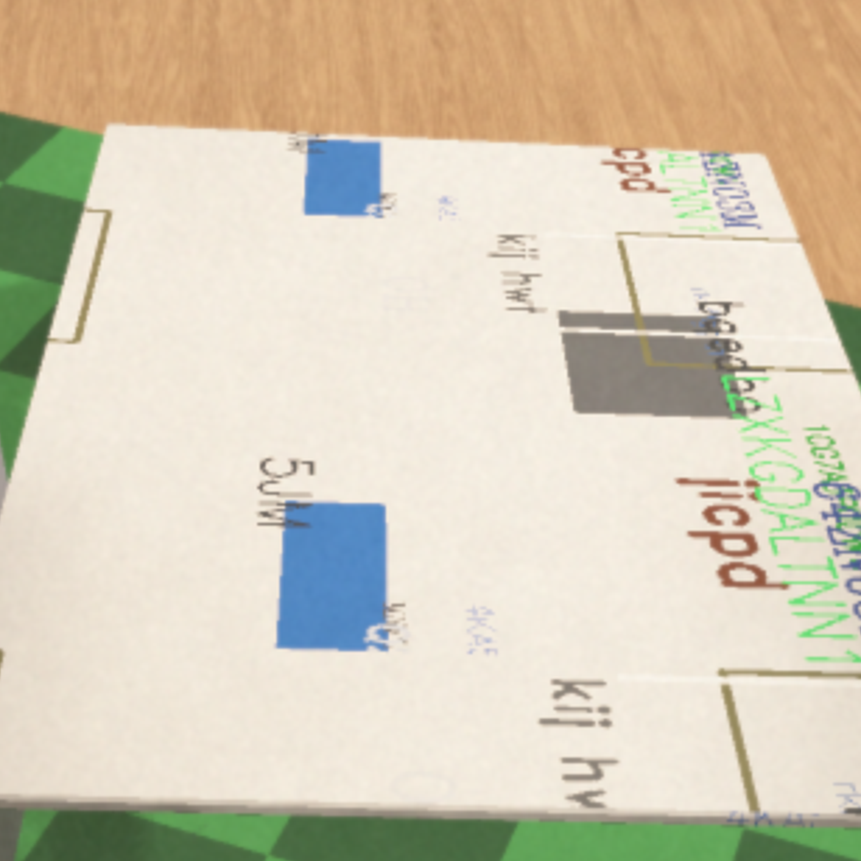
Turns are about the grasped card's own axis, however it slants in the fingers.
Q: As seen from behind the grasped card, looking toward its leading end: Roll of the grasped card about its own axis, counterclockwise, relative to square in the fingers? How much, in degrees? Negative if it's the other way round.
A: -7
